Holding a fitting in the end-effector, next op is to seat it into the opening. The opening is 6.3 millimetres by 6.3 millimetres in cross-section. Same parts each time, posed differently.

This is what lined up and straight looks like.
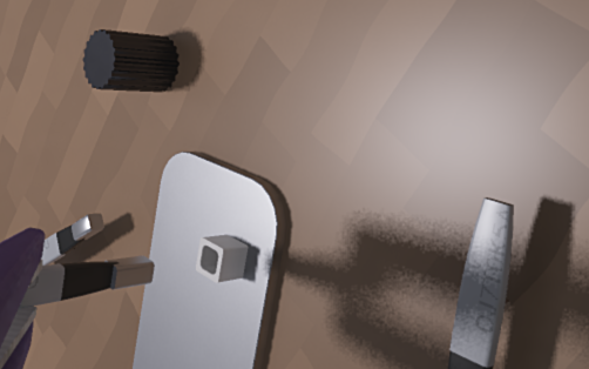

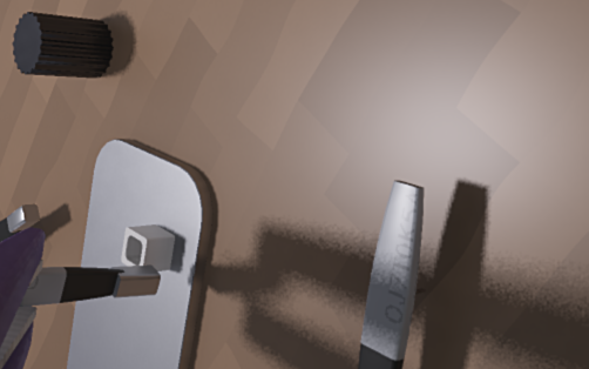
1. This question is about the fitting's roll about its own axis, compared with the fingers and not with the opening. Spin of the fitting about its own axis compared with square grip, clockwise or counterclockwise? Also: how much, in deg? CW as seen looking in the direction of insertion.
Clockwise, 8°
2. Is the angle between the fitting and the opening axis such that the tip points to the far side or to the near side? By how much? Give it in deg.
Near side, 5°
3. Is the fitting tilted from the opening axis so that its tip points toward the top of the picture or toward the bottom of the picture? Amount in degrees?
Down, 5°
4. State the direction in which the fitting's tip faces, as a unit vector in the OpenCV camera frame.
[0.81, 0.09, 0.58]

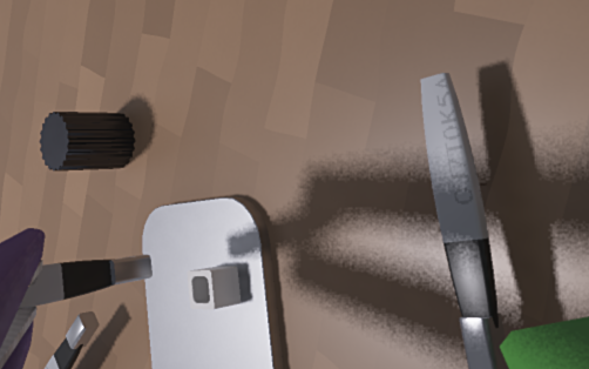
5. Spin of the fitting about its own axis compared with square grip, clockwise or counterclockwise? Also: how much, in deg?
Counterclockwise, 23°
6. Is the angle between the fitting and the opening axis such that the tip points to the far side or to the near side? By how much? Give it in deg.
Far side, 2°
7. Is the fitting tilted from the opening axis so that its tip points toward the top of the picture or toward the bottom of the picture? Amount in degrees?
Up, 1°
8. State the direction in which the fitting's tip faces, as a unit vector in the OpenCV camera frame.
[0.73, 0.01, 0.68]

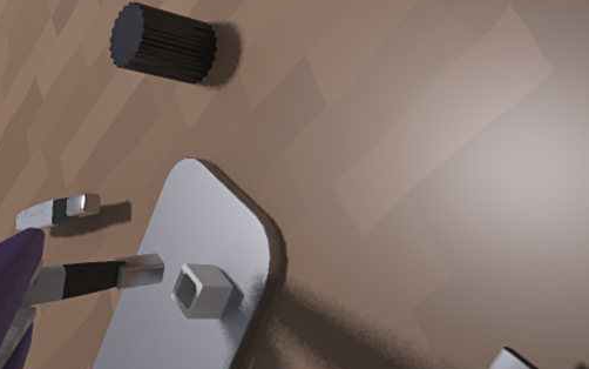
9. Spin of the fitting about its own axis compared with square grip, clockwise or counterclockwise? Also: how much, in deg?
Clockwise, 12°
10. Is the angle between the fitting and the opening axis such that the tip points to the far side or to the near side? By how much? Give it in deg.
Near side, 7°
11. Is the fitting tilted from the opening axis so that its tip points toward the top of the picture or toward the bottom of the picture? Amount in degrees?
Up, 10°
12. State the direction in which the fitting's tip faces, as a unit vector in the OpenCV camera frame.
[0.86, -0.02, 0.52]

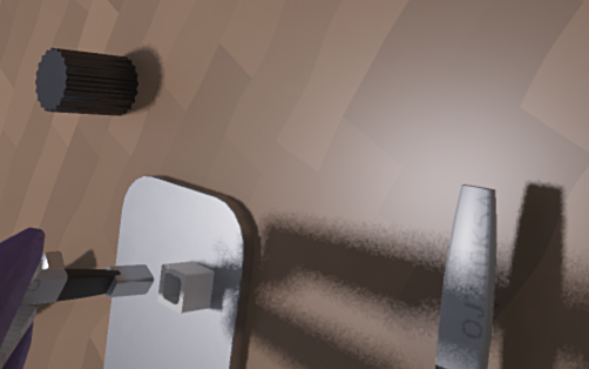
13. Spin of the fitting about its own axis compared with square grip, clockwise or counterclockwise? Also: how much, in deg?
Clockwise, 23°
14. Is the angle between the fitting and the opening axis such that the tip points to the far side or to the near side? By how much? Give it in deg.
Far side, 1°
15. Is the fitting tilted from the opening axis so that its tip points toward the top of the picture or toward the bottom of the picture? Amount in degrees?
Down, 2°
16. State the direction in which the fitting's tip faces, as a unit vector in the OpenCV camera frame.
[0.74, 0.10, 0.66]
